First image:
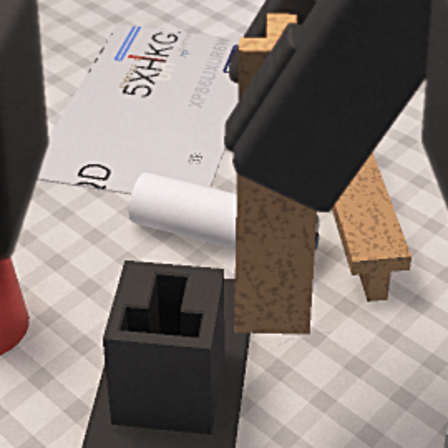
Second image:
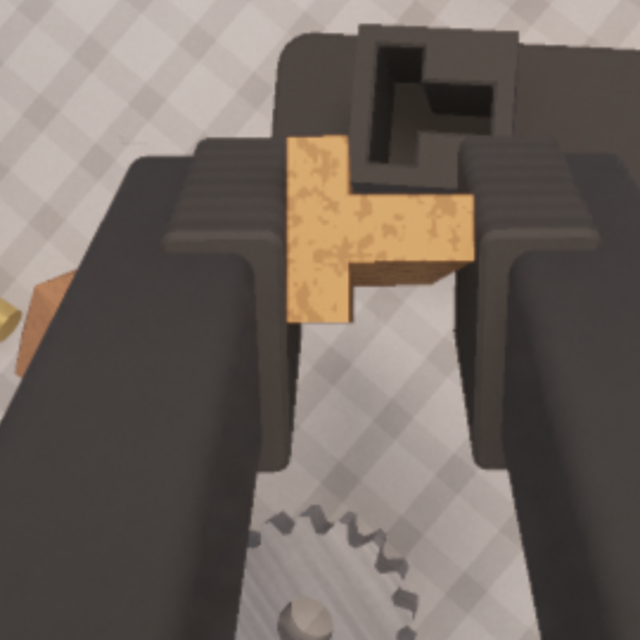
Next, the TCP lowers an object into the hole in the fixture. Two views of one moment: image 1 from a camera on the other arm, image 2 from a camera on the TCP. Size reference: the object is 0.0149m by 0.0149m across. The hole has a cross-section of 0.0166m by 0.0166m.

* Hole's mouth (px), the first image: (165, 302)
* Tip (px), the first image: (271, 308)
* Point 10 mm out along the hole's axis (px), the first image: (164, 269)
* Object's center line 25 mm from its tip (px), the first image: (275, 207)
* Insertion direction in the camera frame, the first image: [-0.01, 0.83, 0.56]
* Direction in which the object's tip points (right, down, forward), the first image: [-0.01, 0.89, 0.45]
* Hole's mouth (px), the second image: (432, 106)
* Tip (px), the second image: (373, 266)
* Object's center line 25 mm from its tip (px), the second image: (375, 255)
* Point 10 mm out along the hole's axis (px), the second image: (427, 92)
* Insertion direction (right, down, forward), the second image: [0.11, 0.09, 0.99]
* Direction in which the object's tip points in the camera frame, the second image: [-0.02, 0.08, 1.00]
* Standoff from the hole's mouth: 7.3 mm
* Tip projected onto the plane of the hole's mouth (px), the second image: (379, 269)
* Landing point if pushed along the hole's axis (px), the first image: (270, 332)
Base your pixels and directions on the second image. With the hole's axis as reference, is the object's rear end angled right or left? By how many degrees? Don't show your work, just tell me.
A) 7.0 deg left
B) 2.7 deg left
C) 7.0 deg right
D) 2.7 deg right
C
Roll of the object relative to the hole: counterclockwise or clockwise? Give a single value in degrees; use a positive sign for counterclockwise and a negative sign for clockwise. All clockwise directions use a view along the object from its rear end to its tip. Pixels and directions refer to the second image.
+5.0
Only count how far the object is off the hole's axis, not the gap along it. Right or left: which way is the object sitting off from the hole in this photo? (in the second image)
left
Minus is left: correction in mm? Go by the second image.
7.3 mm
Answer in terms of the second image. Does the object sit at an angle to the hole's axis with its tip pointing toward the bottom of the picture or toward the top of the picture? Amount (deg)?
0.3 deg up
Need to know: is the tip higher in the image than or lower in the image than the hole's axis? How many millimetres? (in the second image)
22.6 mm lower
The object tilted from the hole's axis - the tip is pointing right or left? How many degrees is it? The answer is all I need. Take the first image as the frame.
0.7 deg left
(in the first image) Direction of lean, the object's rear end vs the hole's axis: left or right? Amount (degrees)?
0.7 deg right
